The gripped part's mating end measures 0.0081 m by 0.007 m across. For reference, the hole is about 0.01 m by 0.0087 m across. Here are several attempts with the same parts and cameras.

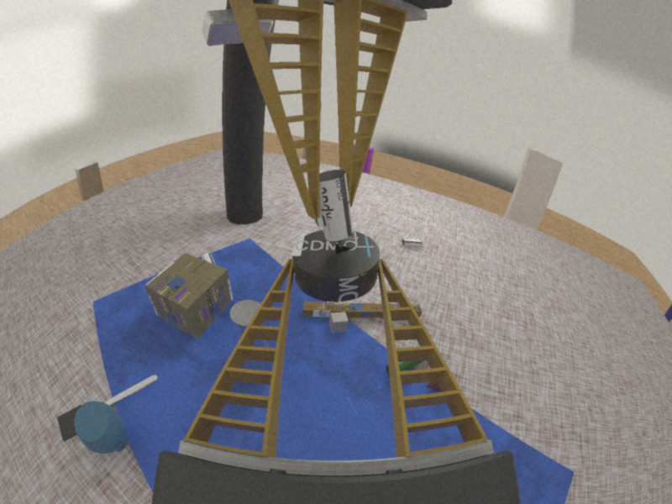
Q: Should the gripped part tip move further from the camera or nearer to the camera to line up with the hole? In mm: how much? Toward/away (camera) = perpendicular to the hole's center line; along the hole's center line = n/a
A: 2 mm nearer

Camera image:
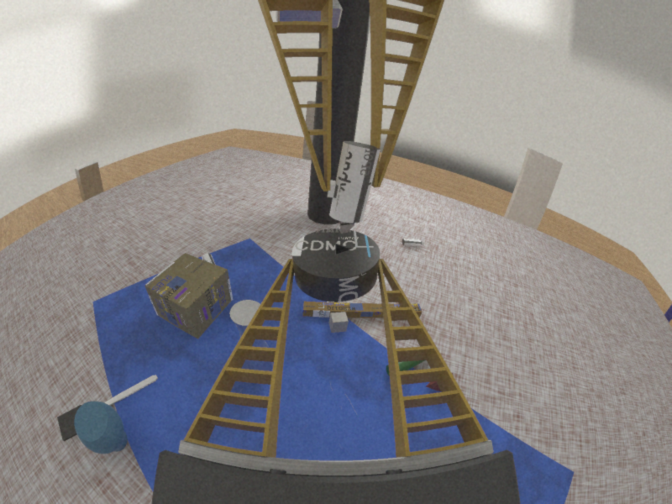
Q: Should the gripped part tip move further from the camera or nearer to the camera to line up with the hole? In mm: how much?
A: 11 mm further

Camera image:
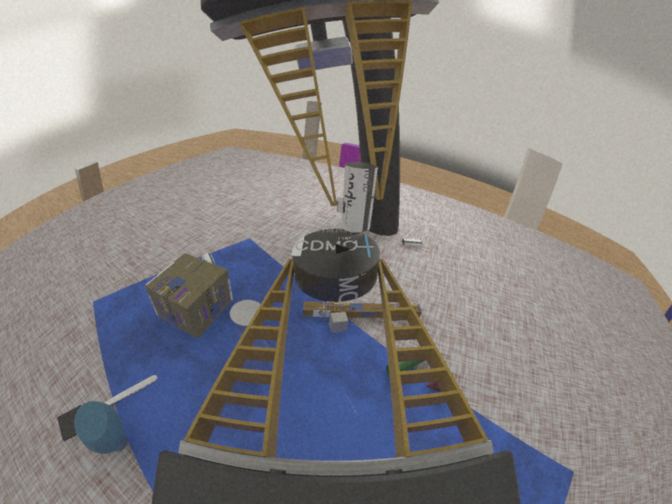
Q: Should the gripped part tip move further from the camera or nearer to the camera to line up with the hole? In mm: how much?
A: 5 mm nearer

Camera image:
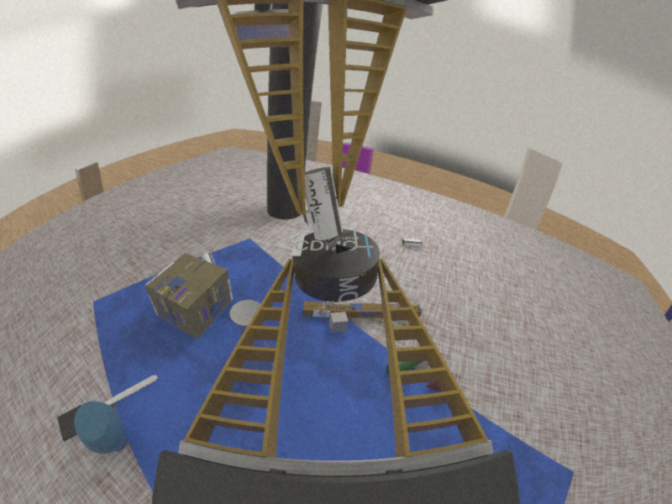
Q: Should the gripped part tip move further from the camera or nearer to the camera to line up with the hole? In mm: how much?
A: 1 mm further

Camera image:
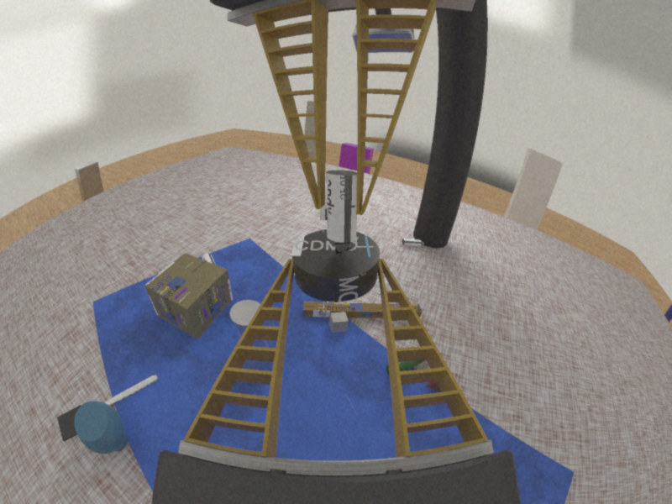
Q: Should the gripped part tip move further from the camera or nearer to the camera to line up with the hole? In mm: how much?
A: 3 mm further

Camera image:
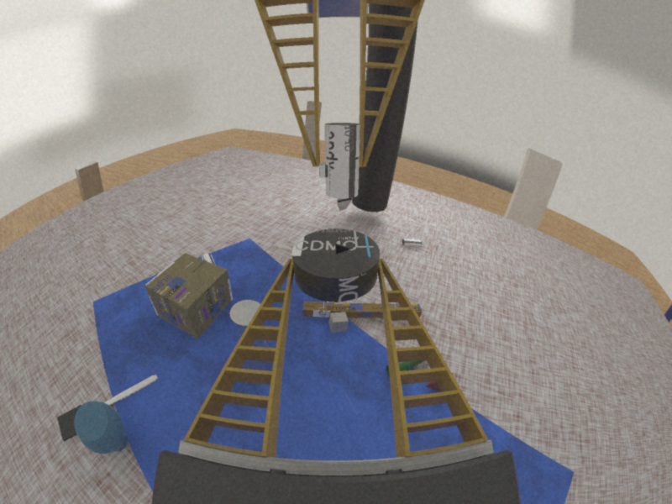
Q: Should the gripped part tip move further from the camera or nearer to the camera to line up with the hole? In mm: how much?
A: 0 mm

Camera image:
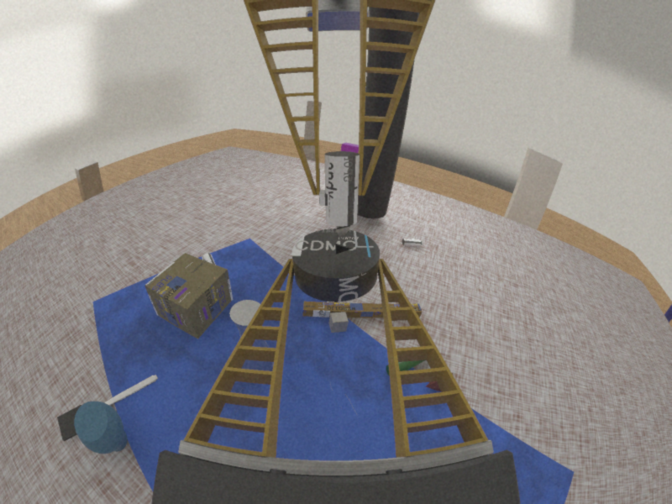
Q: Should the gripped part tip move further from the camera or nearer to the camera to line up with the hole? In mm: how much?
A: 2 mm further

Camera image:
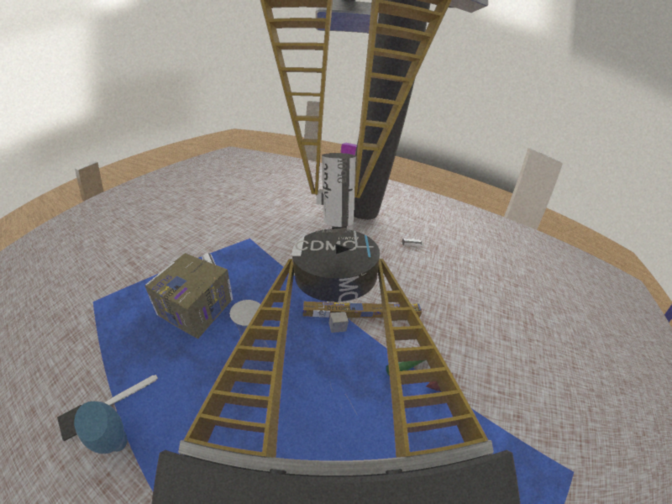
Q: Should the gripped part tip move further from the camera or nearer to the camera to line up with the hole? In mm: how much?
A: 0 mm
